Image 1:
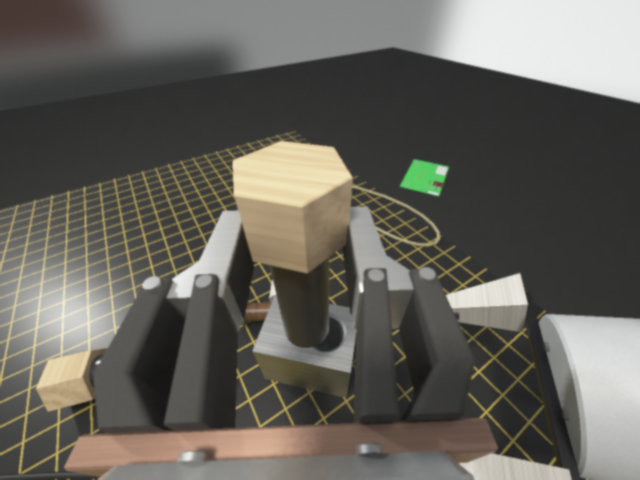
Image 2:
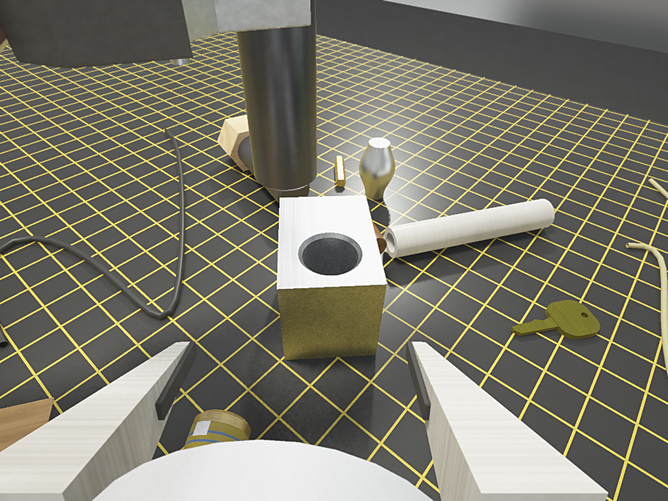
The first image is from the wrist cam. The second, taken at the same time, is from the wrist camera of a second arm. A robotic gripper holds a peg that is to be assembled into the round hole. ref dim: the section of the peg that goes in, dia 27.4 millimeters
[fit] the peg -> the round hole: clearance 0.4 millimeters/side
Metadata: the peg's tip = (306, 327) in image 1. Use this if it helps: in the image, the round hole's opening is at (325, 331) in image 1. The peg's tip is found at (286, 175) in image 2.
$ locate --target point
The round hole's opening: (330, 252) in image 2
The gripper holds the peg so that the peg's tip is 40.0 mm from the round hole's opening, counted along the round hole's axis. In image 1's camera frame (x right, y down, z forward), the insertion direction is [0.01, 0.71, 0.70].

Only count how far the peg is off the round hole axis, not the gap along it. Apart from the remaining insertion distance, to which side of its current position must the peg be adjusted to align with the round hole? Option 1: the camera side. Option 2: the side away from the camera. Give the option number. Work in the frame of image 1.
2
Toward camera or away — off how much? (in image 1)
16.6 mm toward the camera.
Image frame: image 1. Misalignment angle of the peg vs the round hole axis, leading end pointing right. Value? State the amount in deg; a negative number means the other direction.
0
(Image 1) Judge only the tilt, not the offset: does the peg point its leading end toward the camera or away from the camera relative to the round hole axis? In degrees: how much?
0°
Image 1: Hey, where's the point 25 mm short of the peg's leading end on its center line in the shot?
(304, 305)
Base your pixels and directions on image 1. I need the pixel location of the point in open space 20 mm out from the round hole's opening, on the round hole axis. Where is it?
(325, 318)
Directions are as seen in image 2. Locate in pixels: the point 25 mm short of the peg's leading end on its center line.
(282, 121)
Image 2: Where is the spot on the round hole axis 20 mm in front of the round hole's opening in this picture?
(330, 220)
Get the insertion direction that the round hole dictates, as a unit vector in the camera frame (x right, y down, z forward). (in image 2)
[-0.02, 0.74, 0.67]
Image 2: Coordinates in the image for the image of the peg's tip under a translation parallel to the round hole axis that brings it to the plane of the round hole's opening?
(290, 244)
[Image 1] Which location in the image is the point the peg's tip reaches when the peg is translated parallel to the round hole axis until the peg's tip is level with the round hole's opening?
(309, 354)
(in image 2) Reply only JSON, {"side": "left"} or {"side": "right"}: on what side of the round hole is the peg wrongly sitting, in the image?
{"side": "left"}
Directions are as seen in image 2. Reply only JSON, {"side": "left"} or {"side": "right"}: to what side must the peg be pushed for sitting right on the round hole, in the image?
{"side": "right"}
